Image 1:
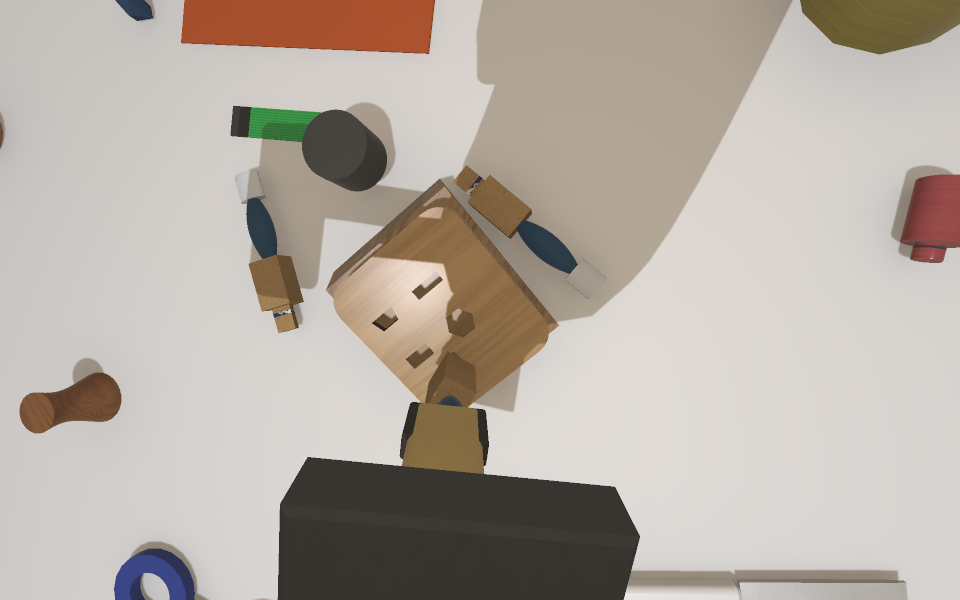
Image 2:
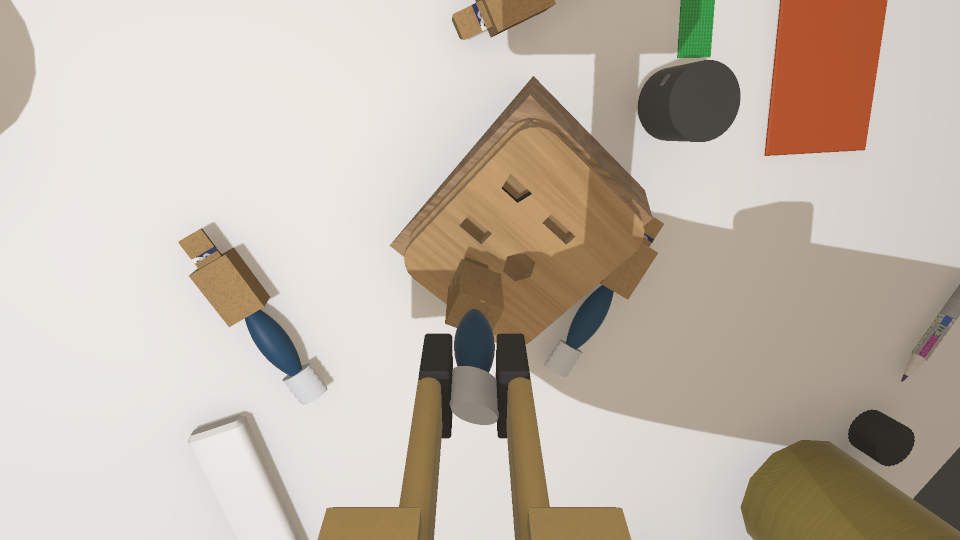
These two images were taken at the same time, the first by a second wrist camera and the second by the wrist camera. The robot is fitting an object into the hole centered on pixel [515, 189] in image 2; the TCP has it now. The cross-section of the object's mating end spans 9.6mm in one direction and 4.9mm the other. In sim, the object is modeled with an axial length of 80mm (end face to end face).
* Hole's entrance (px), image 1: (386, 320)
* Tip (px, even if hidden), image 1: (452, 362)
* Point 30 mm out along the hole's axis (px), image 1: (371, 345)
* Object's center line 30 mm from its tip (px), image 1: (450, 394)
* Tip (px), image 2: (474, 265)
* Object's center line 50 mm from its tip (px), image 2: (474, 341)
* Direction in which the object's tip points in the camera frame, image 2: [0.00, -0.45, 0.90]
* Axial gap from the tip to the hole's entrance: 1.7 mm
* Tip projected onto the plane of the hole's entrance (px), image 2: (474, 263)
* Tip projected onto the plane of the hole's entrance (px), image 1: (452, 360)
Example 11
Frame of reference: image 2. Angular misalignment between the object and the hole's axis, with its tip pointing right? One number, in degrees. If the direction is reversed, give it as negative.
0
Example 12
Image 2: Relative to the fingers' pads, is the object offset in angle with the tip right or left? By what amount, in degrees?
0°
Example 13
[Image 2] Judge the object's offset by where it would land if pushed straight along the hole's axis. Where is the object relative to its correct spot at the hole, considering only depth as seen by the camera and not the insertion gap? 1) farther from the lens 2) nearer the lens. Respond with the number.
1
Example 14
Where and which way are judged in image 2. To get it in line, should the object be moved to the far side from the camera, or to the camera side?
To the camera side, 27.9 mm.
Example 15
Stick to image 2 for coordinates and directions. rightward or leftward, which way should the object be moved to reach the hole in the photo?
rightward
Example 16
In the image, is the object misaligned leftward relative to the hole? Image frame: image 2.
Yes
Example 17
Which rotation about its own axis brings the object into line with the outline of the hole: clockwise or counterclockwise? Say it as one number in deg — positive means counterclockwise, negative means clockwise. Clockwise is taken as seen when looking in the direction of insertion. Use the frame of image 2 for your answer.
-20
